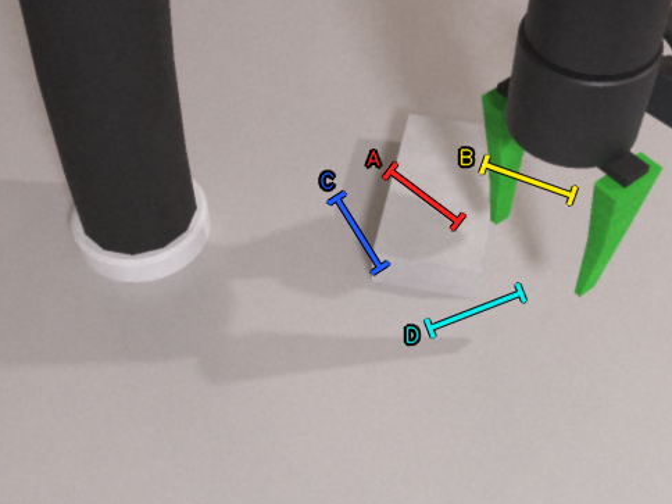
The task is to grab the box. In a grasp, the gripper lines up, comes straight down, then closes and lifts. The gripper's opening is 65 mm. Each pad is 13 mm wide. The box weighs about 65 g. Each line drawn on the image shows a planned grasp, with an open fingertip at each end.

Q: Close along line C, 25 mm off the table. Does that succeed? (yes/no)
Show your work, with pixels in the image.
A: Open fingertips: [336, 198] and [380, 267]
Way in: clear.
The fingers overlap it by 4 mm from their tips.
They only catch its edge, so the first finger pushes it aside.
Answer: no
